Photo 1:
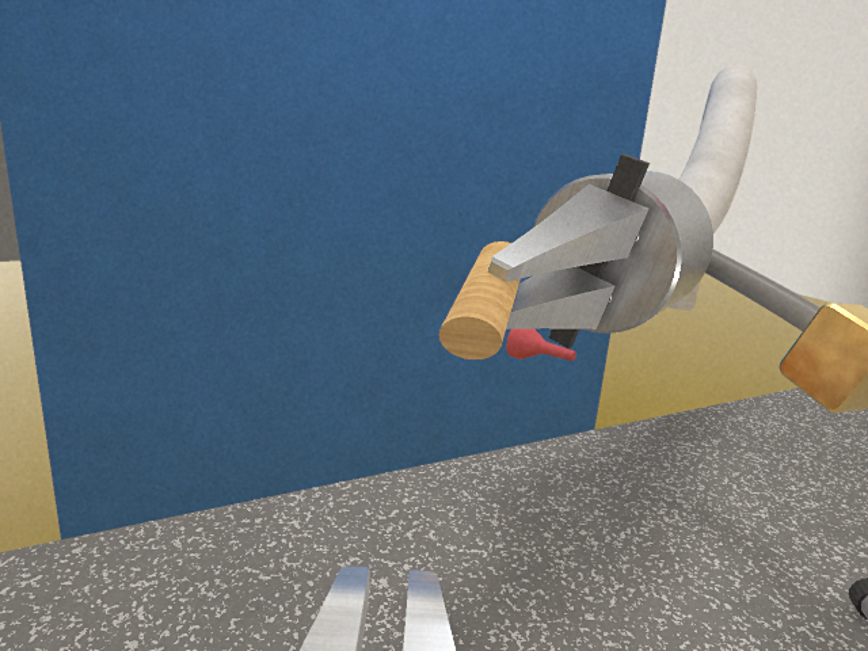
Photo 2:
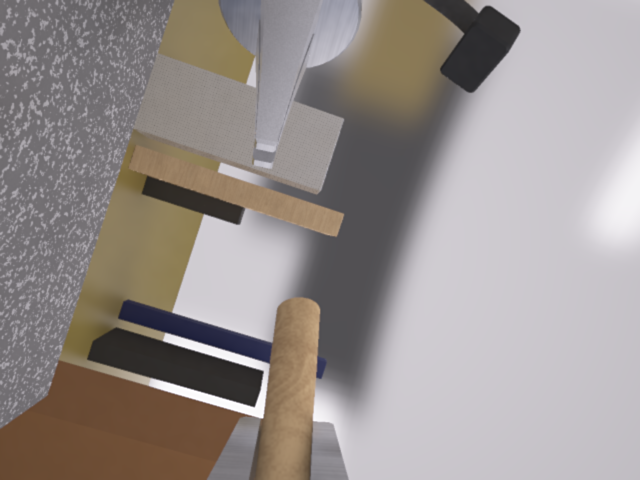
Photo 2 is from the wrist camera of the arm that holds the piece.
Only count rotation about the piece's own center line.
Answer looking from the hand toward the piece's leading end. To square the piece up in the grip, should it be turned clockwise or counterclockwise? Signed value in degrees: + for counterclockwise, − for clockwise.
12

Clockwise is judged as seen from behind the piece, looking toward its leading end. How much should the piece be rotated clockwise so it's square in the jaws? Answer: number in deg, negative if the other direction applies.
-12

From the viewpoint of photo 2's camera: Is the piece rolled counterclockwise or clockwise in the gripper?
Clockwise
